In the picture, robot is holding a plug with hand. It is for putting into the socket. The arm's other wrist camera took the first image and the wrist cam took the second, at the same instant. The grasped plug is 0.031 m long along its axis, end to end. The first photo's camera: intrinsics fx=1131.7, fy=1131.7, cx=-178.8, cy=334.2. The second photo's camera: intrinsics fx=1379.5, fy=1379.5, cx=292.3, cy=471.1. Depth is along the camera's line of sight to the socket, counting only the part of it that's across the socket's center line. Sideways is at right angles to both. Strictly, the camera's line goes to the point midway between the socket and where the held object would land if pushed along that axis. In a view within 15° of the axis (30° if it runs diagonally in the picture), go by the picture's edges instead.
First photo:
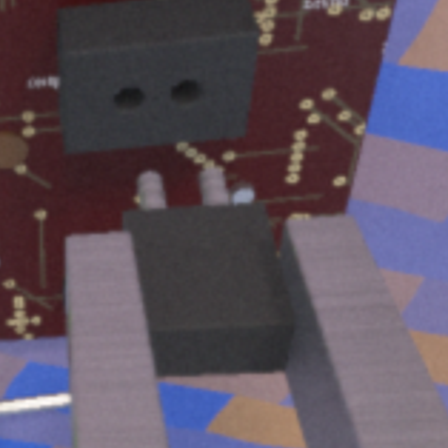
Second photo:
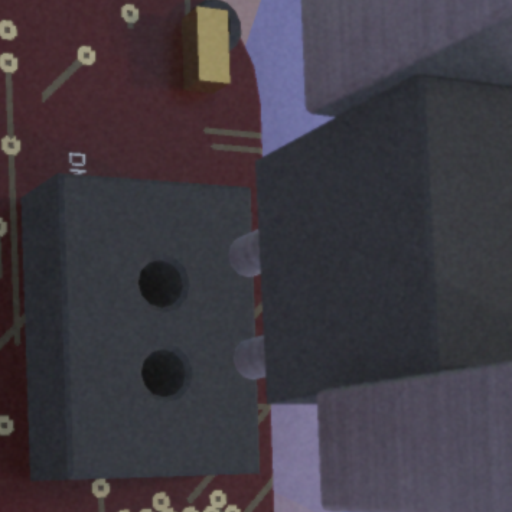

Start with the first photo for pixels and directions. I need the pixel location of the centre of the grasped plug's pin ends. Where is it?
[179, 178]
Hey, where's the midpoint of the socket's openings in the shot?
[157, 97]
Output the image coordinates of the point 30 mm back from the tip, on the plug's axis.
[212, 344]
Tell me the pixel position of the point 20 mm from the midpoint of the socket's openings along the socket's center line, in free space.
[179, 189]
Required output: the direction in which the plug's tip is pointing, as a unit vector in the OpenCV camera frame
[0.09, -0.74, 0.67]
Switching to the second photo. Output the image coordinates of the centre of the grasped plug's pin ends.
[249, 308]
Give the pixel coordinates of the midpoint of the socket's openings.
[164, 328]
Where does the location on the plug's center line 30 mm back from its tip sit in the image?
[479, 229]
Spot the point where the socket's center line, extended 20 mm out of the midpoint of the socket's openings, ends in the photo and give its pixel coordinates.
[263, 299]
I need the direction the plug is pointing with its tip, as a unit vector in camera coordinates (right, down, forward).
[-0.48, 0.05, 0.88]
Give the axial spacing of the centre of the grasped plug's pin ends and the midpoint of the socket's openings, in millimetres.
17.8 mm
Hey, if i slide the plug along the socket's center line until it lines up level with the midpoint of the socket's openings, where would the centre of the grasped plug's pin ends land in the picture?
[162, 332]
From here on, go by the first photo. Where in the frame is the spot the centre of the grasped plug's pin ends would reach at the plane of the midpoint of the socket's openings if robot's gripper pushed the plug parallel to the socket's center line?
[160, 98]
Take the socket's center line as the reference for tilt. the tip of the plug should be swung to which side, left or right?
left
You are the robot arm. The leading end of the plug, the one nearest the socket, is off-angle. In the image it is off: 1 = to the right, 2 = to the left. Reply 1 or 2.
1
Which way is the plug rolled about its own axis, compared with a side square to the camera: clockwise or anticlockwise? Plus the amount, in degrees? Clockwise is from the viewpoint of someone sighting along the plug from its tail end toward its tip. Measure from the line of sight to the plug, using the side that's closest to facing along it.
clockwise, 12°
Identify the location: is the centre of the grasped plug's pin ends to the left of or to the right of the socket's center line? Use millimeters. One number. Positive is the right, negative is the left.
0.3
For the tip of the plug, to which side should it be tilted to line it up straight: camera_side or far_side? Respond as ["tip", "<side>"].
["tip", "camera_side"]
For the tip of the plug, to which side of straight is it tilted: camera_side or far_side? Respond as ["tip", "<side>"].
["tip", "far_side"]
